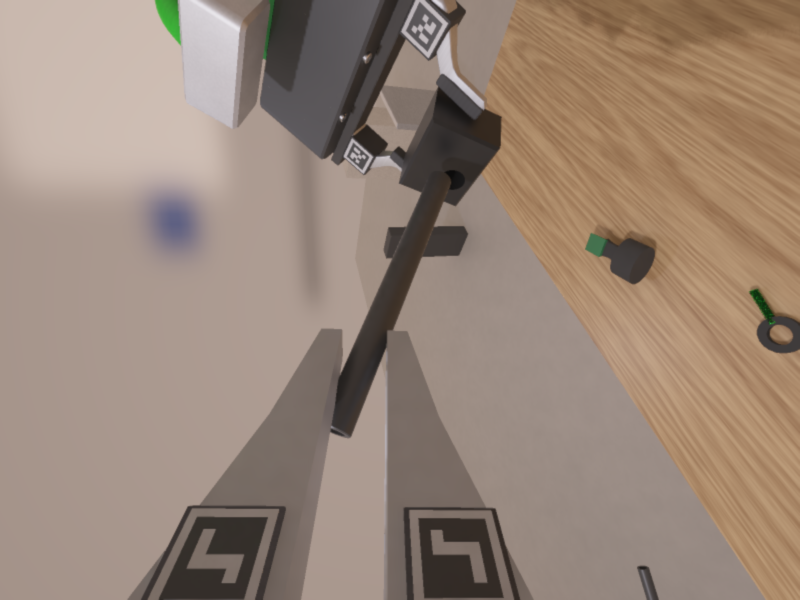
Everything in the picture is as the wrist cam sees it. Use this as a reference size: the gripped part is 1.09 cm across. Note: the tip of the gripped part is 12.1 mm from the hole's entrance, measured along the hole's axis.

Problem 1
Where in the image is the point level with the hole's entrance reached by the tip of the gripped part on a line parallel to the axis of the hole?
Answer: (442, 163)

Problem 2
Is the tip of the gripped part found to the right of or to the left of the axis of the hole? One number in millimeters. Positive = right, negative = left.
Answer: -6

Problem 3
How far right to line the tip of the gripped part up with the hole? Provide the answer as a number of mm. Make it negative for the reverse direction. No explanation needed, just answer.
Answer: 6

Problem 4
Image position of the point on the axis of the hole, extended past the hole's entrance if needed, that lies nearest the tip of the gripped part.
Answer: (450, 197)

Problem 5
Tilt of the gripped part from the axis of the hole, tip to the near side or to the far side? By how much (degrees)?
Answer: Far side, 3°

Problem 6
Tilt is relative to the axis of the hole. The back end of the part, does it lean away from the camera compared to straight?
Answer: No

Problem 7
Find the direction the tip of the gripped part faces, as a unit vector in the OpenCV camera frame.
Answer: [0.32, -0.80, 0.50]

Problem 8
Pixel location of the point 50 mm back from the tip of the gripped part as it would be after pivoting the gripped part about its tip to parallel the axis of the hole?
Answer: (426, 269)

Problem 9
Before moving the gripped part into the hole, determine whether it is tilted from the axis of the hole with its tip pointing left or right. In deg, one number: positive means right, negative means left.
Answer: 10

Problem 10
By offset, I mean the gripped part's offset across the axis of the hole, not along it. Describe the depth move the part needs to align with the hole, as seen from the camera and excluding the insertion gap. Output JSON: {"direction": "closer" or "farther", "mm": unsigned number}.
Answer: {"direction": "farther", "mm": 10}

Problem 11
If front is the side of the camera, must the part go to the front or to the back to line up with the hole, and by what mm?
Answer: To the back, 10 mm.

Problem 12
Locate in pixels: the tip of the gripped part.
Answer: (439, 180)

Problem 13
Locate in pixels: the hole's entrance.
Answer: (452, 180)
